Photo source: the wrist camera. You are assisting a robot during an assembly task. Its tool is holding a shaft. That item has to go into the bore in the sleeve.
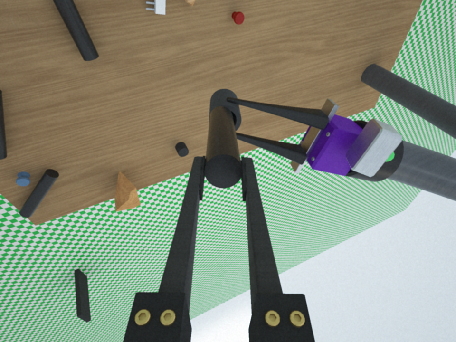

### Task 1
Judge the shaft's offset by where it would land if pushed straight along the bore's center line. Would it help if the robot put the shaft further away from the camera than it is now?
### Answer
Yes
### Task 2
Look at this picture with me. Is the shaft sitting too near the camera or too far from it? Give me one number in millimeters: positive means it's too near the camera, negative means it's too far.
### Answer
+5 mm
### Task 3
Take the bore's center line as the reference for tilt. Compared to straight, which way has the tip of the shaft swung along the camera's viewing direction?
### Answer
Away from the camera
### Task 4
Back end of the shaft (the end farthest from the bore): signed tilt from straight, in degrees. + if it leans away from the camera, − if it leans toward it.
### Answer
-7°
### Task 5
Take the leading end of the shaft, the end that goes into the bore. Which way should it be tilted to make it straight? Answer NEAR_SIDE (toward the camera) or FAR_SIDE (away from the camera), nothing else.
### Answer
NEAR_SIDE
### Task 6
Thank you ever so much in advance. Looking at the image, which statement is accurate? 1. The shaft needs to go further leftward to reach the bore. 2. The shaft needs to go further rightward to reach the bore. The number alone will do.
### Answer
2
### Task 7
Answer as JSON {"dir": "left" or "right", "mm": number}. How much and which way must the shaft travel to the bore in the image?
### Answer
{"dir": "right", "mm": 4}
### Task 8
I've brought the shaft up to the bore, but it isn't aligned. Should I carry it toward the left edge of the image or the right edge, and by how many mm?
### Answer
The right edge, 4 mm
